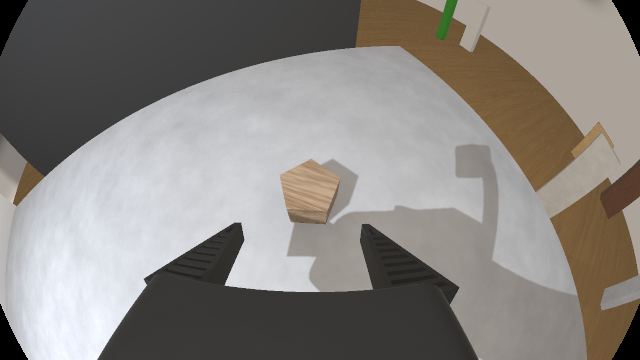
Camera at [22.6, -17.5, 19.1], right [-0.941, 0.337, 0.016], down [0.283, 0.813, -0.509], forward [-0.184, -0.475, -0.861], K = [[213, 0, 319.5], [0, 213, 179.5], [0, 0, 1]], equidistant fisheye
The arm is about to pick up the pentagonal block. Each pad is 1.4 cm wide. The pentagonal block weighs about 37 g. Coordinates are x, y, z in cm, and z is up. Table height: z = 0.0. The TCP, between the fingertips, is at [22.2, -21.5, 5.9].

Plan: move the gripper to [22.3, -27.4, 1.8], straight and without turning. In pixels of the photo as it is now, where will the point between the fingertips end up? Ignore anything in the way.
[283, 187]

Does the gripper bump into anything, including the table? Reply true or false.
true

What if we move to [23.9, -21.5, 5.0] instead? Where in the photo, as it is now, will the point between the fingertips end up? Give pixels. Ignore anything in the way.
[277, 244]
